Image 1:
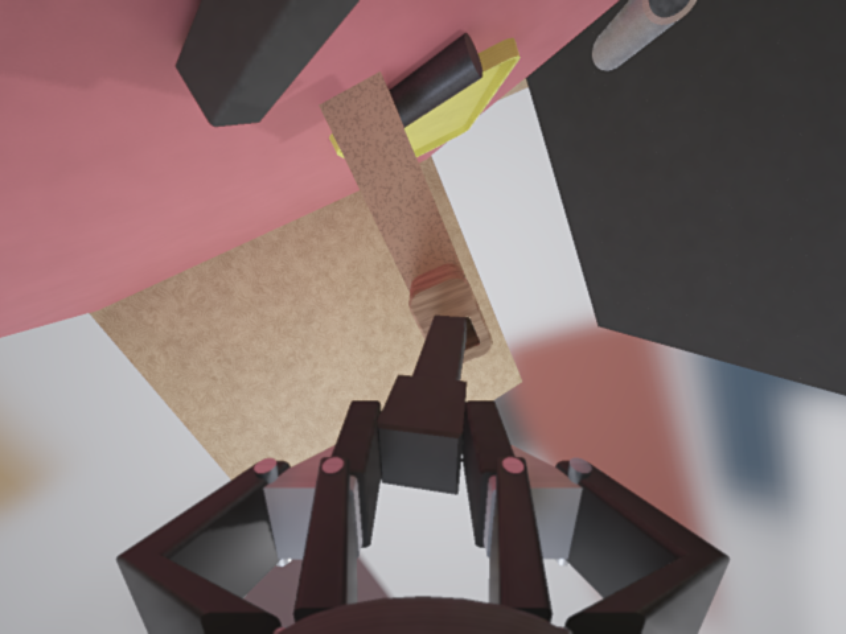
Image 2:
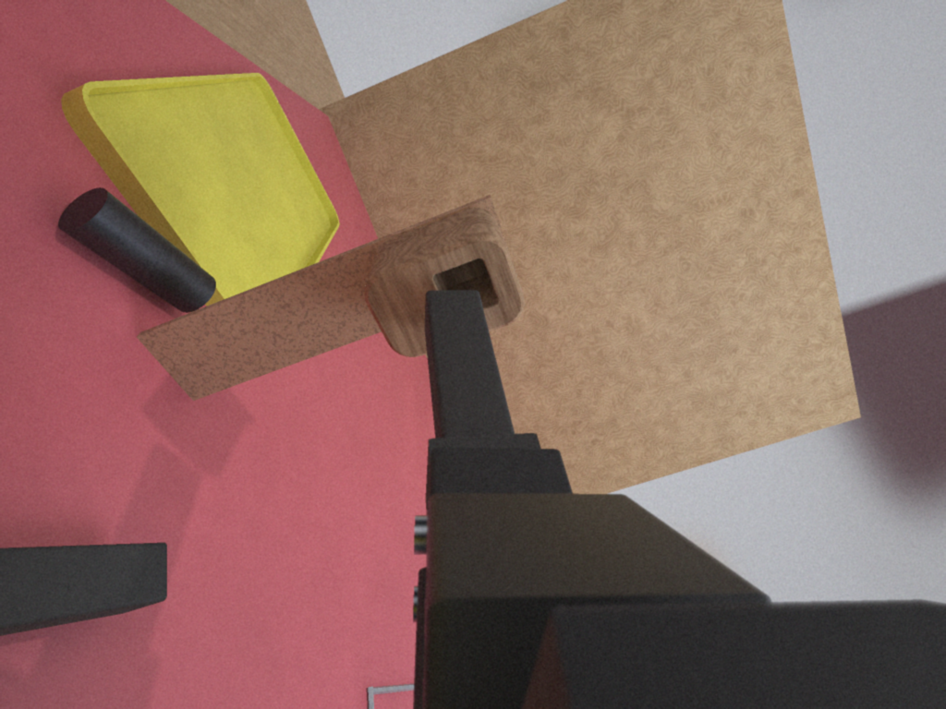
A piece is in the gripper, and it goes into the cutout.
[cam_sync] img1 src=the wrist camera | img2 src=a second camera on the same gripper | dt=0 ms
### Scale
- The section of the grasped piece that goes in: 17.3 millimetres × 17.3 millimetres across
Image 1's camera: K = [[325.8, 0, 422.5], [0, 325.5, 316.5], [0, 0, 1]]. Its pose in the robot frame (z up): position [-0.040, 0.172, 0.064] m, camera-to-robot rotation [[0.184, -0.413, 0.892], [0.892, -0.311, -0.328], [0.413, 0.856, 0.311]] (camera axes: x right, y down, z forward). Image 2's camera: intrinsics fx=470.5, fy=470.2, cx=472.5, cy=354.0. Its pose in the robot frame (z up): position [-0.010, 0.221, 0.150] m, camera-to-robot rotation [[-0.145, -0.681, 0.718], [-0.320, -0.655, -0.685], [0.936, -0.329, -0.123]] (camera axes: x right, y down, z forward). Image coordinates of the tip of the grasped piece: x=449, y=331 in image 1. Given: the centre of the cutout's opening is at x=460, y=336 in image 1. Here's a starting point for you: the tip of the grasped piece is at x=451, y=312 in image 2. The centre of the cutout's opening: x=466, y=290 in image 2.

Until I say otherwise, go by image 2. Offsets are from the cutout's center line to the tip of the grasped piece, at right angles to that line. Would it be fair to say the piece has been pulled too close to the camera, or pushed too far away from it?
pushed
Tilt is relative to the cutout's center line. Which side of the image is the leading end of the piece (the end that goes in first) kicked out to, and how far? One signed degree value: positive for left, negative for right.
2.8°
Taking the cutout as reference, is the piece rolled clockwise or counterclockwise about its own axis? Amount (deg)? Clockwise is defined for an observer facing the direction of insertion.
Clockwise, 24.4°
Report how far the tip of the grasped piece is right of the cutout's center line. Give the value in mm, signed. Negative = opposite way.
-6
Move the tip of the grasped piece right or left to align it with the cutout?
Right
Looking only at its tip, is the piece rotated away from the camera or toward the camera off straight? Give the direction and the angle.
Toward the camera, 11.4°
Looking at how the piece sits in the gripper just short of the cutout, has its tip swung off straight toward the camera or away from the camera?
Its tip has swung 11.4° toward the camera.
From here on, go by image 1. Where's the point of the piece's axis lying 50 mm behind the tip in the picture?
x=435, y=388
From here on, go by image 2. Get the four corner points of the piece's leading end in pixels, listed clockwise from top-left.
x=425, y=290, x=479, y=290, x=474, y=331, x=424, y=332
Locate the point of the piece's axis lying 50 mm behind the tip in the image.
x=472, y=433
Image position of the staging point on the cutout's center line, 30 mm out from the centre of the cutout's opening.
x=472, y=334
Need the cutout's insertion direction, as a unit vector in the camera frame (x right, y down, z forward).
[-0.07, -0.53, 0.85]
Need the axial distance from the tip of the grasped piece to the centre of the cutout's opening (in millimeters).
4 mm
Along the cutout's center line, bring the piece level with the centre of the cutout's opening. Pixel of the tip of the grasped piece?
x=450, y=306
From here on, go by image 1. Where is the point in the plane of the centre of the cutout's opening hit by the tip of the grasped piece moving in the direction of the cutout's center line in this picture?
x=448, y=328
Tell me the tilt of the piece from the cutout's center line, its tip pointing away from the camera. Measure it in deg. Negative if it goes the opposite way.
-1.6
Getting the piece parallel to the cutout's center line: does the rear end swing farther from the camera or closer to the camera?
Closer
